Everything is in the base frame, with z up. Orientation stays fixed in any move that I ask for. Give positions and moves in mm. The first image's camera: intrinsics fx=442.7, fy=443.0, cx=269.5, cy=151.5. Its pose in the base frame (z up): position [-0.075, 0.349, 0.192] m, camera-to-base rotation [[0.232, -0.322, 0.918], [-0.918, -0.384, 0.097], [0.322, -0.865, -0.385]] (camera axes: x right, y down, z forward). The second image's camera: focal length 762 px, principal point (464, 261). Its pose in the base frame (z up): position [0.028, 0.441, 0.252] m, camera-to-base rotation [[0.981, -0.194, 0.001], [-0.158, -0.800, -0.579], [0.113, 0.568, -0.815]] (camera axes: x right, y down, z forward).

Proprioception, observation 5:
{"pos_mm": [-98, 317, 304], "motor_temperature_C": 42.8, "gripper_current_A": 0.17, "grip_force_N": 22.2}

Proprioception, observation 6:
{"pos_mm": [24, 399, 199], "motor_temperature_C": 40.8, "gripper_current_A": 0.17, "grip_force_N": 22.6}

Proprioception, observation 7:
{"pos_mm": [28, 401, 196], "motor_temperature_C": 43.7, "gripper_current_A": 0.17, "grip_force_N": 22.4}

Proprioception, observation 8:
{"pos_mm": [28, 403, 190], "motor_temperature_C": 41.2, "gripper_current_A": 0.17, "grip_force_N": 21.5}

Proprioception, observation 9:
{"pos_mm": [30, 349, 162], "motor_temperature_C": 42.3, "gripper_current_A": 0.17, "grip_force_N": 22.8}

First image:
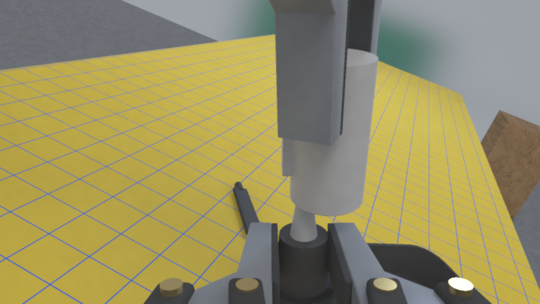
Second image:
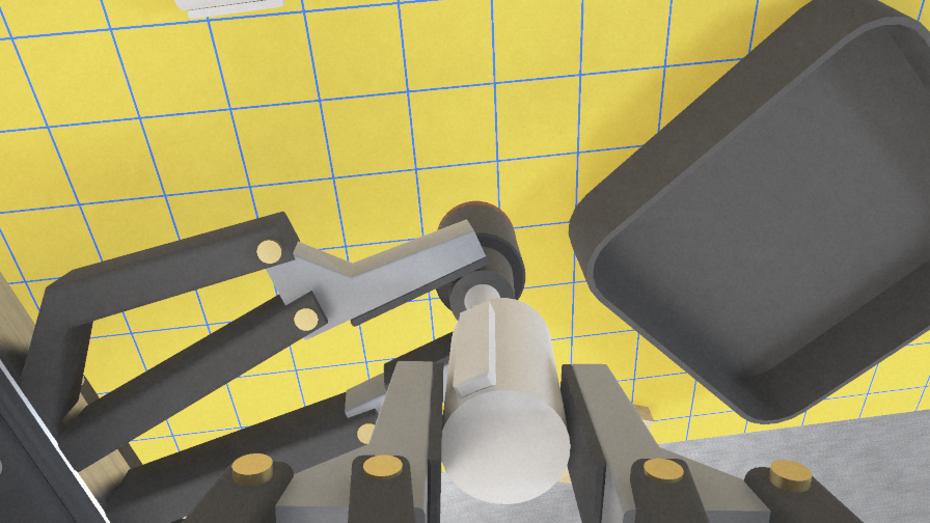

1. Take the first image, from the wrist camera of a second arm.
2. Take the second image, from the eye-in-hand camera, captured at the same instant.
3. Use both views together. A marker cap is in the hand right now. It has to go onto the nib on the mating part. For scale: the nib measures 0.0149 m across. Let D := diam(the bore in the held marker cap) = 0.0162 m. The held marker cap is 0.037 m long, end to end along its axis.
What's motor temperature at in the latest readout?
42.3 C
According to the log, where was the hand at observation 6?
[24, 399, 199]
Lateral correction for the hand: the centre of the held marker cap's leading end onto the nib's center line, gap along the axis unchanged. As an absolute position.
[28, 354, 160]
